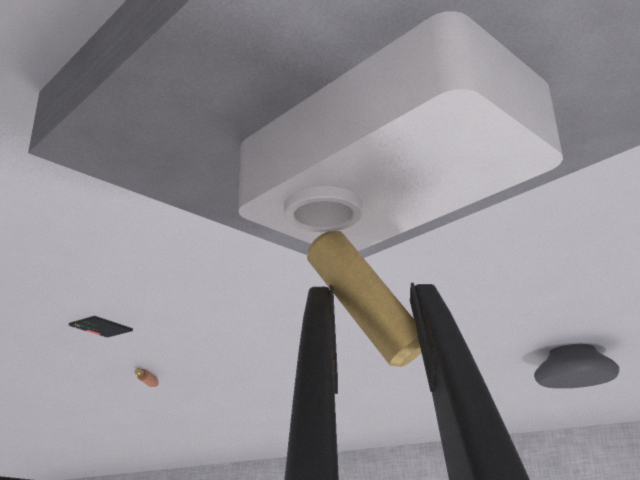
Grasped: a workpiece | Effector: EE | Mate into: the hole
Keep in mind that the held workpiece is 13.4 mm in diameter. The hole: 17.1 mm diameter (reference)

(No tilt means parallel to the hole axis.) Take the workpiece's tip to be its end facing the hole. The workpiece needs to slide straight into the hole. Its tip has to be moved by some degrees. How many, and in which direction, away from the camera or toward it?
3 degrees, toward the camera.

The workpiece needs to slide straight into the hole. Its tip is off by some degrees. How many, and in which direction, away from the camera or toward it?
3 degrees, away from the camera.

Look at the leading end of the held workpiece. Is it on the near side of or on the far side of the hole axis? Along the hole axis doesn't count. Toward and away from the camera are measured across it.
Far side

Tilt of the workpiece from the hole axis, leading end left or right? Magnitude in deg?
Left, 34°

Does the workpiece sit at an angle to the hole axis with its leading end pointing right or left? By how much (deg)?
Left, 34°

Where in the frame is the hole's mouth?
[323, 215]

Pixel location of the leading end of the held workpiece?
[321, 241]

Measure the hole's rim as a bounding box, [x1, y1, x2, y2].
[294, 202, 352, 228]

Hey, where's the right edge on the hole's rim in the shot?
[352, 215]

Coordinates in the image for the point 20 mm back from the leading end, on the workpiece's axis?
[361, 291]

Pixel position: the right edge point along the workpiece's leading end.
[334, 234]

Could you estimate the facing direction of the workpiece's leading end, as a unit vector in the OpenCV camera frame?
[-0.58, -0.72, 0.40]

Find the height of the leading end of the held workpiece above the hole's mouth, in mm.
4.2 mm

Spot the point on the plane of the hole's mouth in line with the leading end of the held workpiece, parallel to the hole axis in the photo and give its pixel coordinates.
[321, 229]

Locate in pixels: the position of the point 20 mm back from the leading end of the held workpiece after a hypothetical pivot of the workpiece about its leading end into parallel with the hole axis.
[322, 304]
